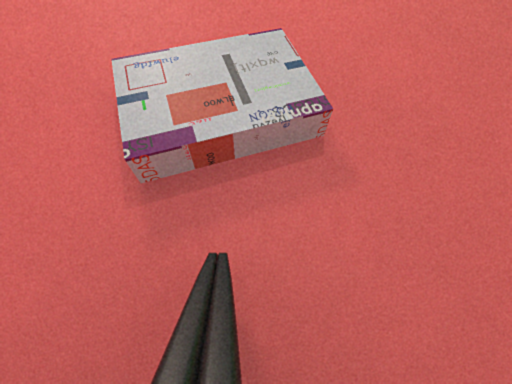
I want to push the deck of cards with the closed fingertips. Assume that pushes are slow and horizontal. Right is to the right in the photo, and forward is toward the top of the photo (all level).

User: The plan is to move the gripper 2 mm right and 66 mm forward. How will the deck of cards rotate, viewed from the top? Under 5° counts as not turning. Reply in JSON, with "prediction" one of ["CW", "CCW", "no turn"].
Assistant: {"prediction": "CCW"}
